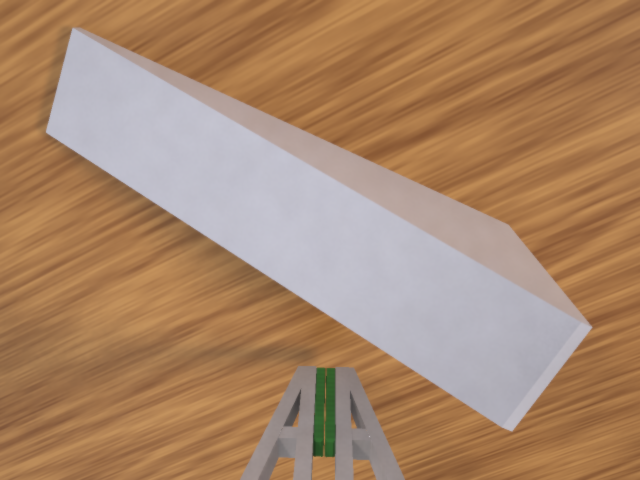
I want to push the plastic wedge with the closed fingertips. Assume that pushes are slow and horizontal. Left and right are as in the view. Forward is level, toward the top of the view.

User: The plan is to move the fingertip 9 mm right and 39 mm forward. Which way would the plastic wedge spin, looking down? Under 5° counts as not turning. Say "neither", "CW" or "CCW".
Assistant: CCW

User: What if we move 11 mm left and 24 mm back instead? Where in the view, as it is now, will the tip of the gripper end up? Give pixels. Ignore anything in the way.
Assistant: (281, 452)

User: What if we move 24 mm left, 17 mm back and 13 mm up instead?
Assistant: (217, 471)
